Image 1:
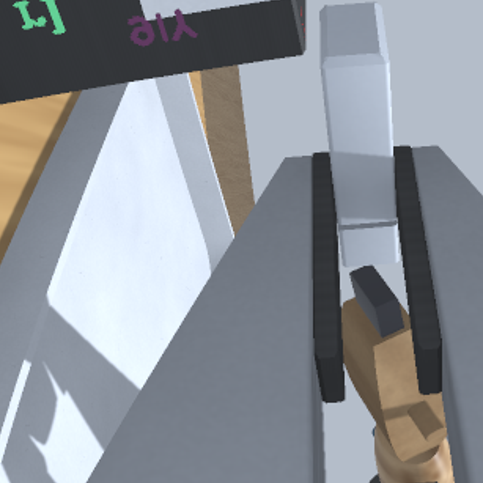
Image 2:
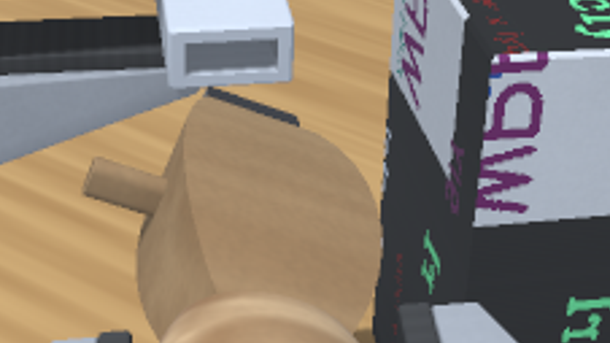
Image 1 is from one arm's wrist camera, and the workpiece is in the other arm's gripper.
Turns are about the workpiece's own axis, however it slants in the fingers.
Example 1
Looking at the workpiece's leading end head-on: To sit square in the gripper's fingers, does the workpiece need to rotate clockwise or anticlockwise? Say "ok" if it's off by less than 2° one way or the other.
Clockwise

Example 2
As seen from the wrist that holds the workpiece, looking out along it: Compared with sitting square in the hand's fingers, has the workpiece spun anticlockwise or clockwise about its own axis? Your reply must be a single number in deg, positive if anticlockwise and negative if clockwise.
-27
